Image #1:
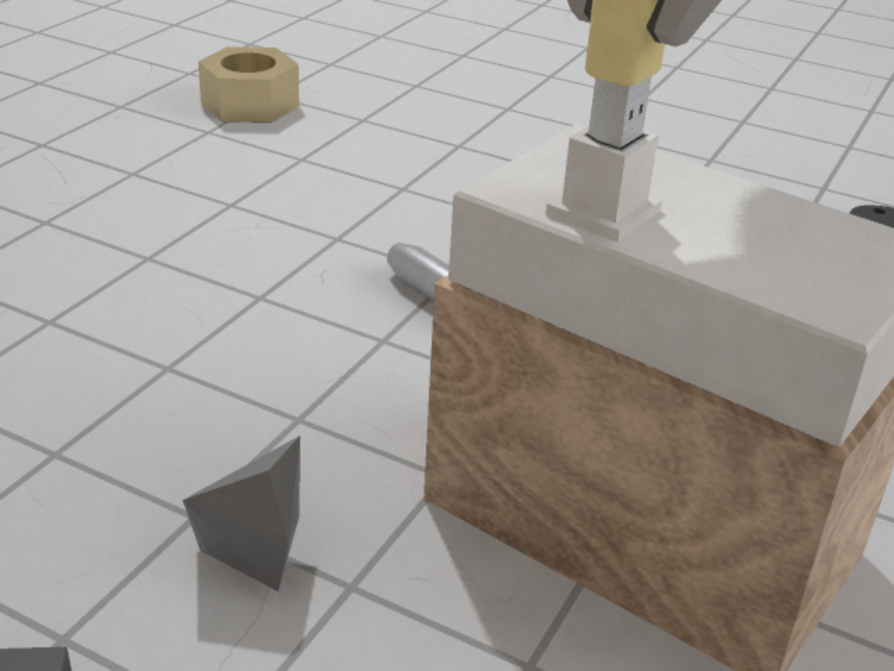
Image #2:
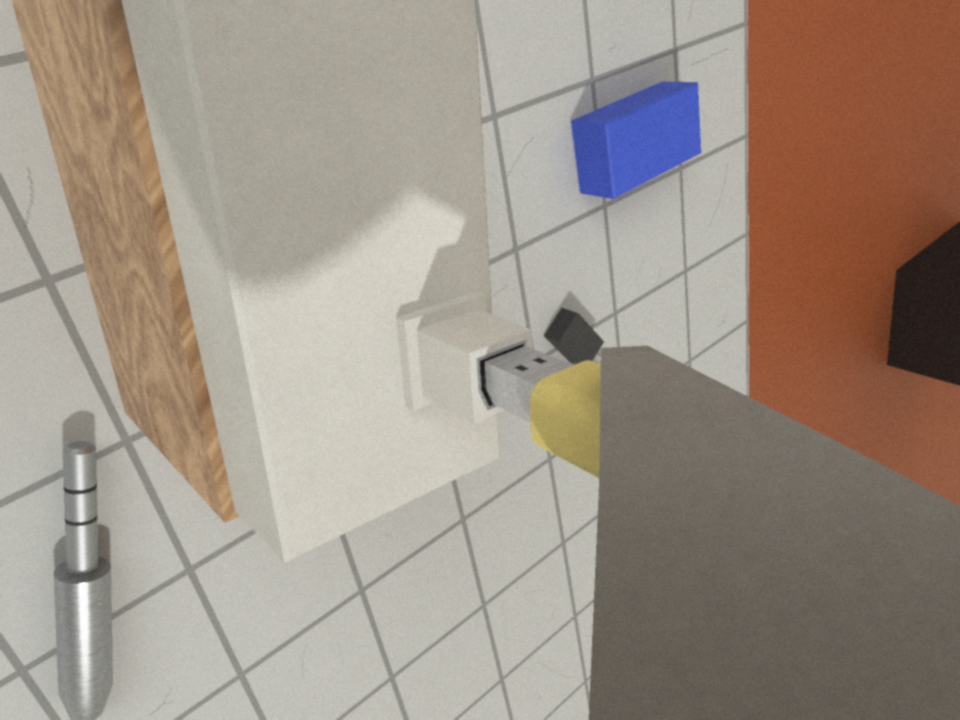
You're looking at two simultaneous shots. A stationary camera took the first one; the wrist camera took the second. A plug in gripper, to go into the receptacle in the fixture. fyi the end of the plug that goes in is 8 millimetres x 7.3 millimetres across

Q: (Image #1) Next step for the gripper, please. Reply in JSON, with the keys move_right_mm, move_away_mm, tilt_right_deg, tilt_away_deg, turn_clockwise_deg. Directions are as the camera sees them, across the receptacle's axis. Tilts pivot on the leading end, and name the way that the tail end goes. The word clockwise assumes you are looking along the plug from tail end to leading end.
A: {"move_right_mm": 0.1, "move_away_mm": 0.3, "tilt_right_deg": 0, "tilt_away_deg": 0, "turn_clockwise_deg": 0}
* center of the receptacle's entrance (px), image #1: [614, 136]
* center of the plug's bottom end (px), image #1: [613, 136]
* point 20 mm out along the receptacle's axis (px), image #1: [629, 26]
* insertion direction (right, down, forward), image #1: [-0.04, 0.83, 0.56]
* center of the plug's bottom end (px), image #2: [505, 375]
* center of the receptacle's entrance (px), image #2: [503, 376]
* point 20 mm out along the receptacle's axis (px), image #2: [603, 421]
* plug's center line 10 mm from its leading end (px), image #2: [552, 397]
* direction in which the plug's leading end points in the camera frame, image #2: [-0.63, -0.28, 0.72]
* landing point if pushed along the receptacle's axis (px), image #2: [504, 375]
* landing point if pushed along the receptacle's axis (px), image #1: [613, 136]

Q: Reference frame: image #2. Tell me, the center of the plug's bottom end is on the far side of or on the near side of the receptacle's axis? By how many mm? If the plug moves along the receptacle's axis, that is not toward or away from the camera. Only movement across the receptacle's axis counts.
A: 0.3 mm to the far side
